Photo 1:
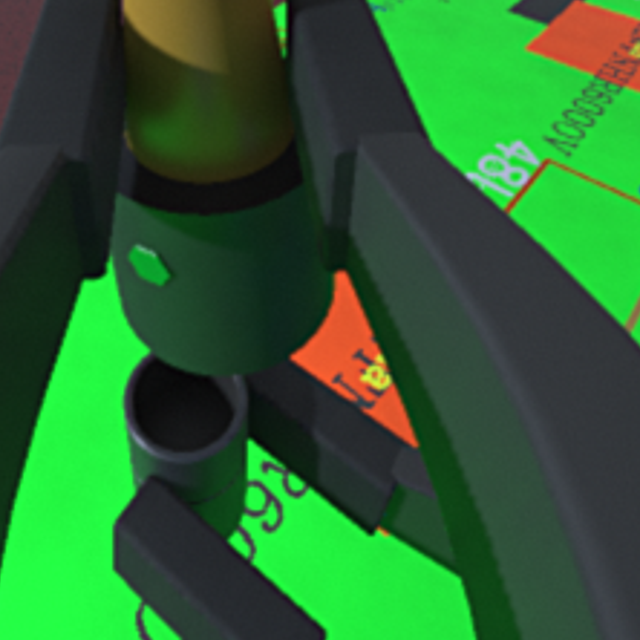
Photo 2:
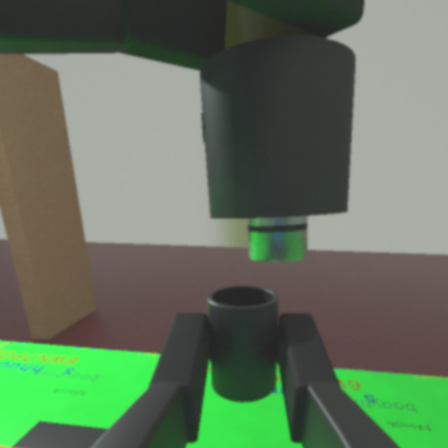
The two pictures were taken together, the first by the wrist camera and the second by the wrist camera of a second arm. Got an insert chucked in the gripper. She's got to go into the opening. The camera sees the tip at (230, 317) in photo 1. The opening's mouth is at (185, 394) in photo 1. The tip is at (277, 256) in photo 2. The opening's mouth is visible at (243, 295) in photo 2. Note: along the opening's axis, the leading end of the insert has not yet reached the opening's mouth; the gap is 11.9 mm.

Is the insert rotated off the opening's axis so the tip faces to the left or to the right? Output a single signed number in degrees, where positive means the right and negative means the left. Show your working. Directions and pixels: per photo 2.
Tip at (277, 256)
30 mm back along its center line: (276, 133)
If it were straight, that would be at (281, 131)
The difference has a component of 4.8 px to the left
At about 4.19 px/mm, that's 4.8 / 4.19 = 1.1 mm
Its back end leans asin(1.1 / 30) = 2° that way, so its tip points to the right
Answer: 2

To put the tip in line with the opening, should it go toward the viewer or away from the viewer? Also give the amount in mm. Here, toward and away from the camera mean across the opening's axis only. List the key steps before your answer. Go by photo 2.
Photo 2: tip at (277, 256), opening at (243, 295)
Photo 1: tip at (230, 317), opening at (185, 394)
Let g be the gap along the axis, d the offset away from photo 2's camera, and s the offset to the right in photo 2
s ≈ 9.7 mm
In photo 2 it looks 10.3 mm out along the axis: 0.95 g + 0.32 d - 0.02 s = 10.3
In photo 1 it looks 8.5 mm across the axis (right is positive): -0.72 d + 0.7 s = 8.5
Solving: g = 11.8 mm, d = -2.4 mm
Answer: away, 2.4 mm

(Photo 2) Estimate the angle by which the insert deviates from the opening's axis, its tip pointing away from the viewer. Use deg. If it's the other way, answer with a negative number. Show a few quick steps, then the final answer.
Tip at (277, 256)
30 mm back along its center line: (276, 133)
If it were straight, that would be at (281, 131)
The difference has a component of 0.9 px away from the viewer
At about 0.68 px/mm, that's 0.9 / 0.68 = 1.3 mm
Its back end leans asin(1.3 / 30) = 2° that way, so its tip points toward the viewer
Answer: -2

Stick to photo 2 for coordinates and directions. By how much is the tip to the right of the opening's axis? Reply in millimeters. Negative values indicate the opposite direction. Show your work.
Tip at (277, 256), opening at (243, 295)
Gap along the axis ≈ 11.9 mm
Pushed straight in, it lands at (276, 298)
Its miss has a component of 33.5 px to the right
Scale that way ≈ 3.46 px/mm
Offset = 33.5 / 3.46 = 9.7 mm
Answer: 9.7
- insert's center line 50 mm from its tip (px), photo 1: (205, 76)
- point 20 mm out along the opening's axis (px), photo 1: (180, 317)
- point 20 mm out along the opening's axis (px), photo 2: (242, 225)
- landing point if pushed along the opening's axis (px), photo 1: (231, 361)
